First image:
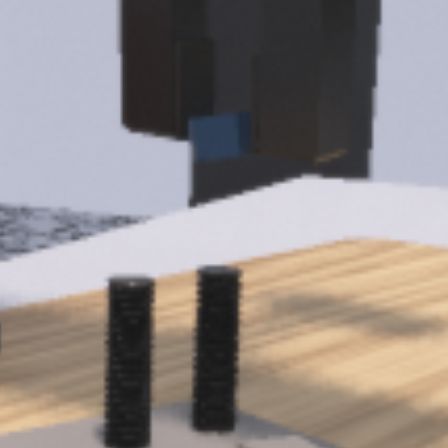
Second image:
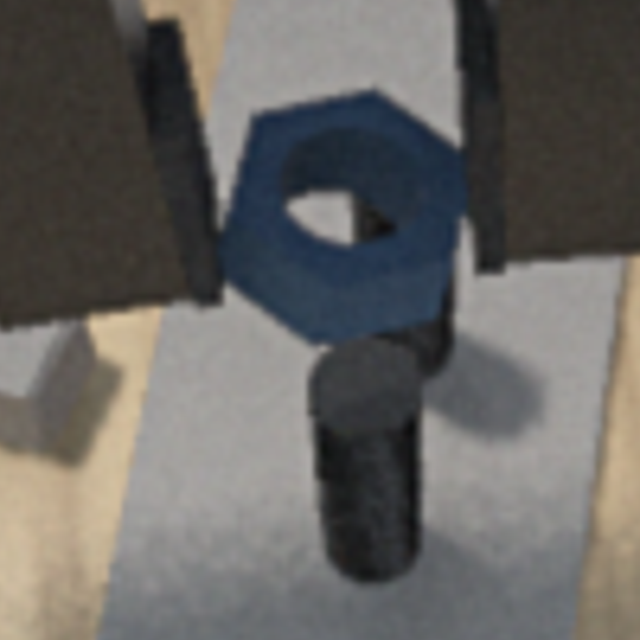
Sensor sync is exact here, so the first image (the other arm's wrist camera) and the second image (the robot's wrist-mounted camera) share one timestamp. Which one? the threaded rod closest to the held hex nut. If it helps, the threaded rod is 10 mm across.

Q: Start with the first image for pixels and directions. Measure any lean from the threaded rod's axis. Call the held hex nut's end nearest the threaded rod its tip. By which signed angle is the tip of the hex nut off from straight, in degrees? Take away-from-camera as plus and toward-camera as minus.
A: -5°
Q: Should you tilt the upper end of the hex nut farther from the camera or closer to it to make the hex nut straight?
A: closer
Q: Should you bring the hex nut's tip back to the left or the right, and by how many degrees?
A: The left, 9°
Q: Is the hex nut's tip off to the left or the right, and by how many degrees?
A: The right, 9°
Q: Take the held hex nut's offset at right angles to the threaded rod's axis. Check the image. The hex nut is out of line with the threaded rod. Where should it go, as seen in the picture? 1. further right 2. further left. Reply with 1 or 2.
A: 2
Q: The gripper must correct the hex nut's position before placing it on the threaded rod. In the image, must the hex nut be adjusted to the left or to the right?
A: To the left
